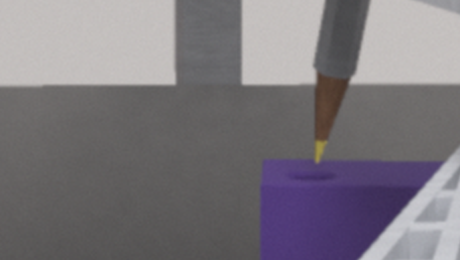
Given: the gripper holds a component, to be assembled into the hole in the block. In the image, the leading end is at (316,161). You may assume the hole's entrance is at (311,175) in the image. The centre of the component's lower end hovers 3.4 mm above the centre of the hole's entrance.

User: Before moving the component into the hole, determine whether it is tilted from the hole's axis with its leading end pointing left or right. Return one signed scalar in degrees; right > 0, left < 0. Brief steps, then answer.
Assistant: Leading end at (316,161)
30 mm back along its center line: (338,48)
If it were straight, that would be at (318,40)
The difference has a component of 19.6 px right
At about 4.25 px/mm, that's 19.6 / 4.25 = 4.6 mm
Its upper end leans asin(4.6 / 30) = 9° that way, so its leading end points left
=> -9

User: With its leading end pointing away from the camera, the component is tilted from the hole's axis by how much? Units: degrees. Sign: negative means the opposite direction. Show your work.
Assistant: If it were straight, the component would be seen about 80° from end-on
It's seen about 66° from end-on
Its upper end leans 80 - 66 = 14° toward the camera, so its leading end points away from the camera
=> 14
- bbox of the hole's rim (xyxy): [289, 171, 333, 179]
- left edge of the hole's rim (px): (289,175)
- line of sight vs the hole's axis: 79°
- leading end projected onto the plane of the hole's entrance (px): (316,174)
